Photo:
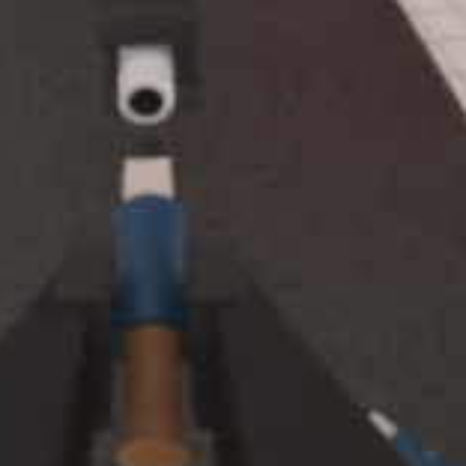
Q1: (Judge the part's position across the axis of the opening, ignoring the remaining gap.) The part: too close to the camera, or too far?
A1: Too far

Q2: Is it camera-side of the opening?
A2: No.
